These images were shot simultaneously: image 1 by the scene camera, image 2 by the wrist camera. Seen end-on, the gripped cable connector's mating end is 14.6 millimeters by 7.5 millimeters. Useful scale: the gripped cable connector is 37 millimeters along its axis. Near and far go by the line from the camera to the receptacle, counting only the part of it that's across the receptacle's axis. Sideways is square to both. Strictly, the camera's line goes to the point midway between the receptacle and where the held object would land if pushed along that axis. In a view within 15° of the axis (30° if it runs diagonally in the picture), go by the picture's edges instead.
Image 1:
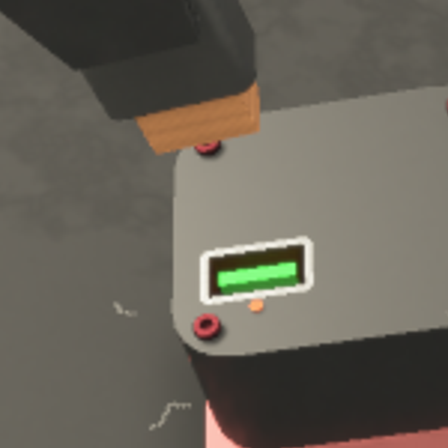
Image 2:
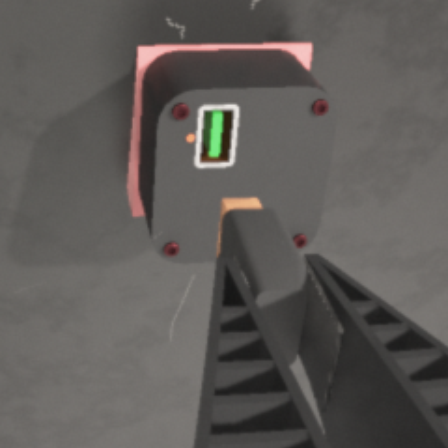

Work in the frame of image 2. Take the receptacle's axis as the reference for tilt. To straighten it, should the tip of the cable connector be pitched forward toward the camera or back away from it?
The tip should be pitched forward toward the camera.

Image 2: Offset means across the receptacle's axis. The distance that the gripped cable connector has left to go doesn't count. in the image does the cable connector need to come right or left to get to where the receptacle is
right
